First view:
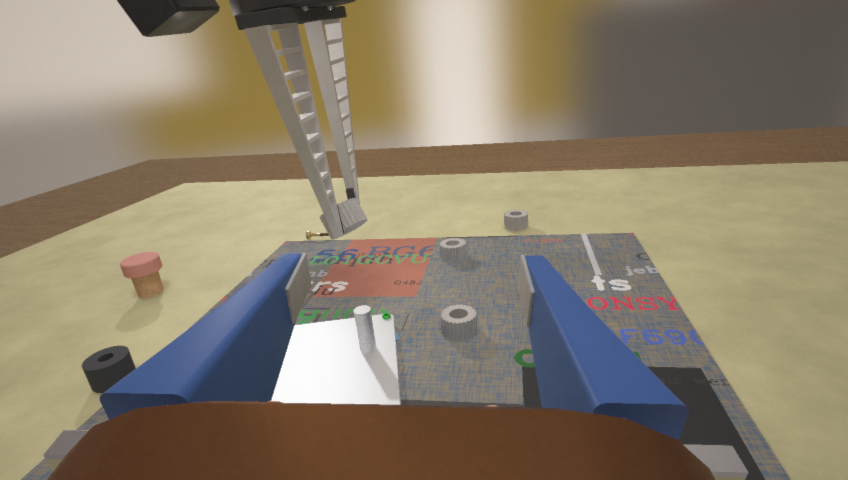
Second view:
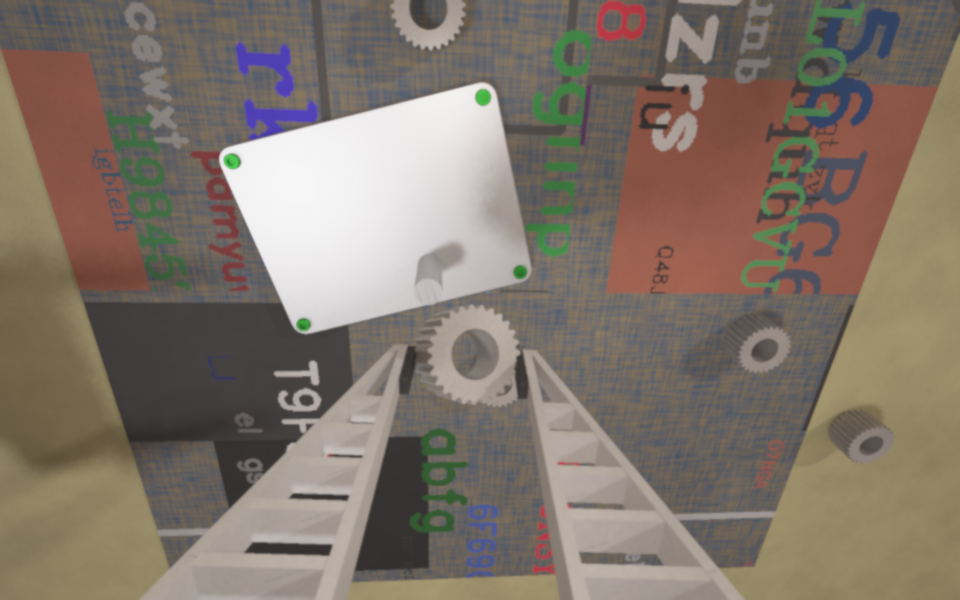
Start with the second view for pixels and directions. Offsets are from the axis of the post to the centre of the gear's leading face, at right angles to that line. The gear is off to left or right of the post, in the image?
Right
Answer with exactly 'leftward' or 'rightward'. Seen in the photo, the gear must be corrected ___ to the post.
leftward
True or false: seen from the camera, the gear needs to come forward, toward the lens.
False
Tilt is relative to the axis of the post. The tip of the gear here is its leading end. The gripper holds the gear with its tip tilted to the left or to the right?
The tip is tilted to the left.
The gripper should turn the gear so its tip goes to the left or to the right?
So the tip goes to the right.
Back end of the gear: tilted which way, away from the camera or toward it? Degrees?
Toward the camera, 30°
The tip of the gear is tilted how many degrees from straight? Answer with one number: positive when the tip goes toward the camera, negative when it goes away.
-30°
